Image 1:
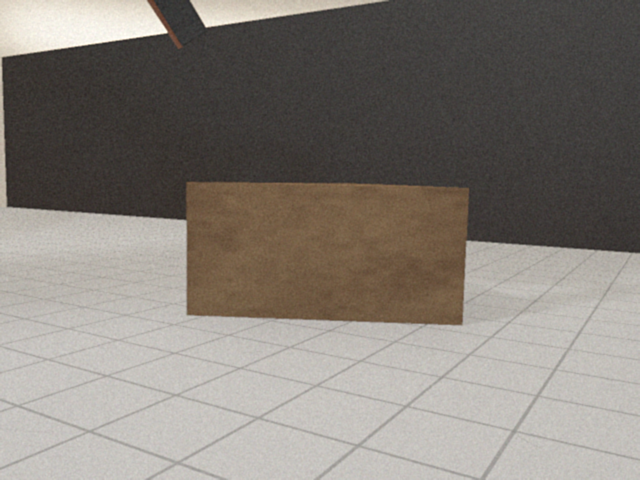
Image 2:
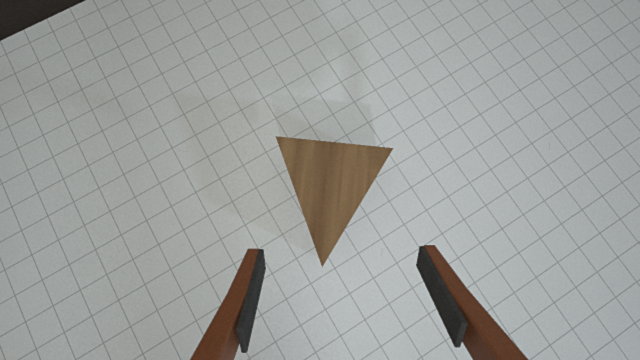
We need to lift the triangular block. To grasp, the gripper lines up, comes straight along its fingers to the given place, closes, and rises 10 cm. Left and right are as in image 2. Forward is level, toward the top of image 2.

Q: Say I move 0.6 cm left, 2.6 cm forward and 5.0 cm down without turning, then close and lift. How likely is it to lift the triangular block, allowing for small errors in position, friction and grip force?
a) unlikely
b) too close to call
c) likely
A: a

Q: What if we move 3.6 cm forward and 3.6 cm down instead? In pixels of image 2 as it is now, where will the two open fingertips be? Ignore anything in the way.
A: (279, 186) and (391, 184)

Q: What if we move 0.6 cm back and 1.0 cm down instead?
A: (267, 268) and (409, 266)
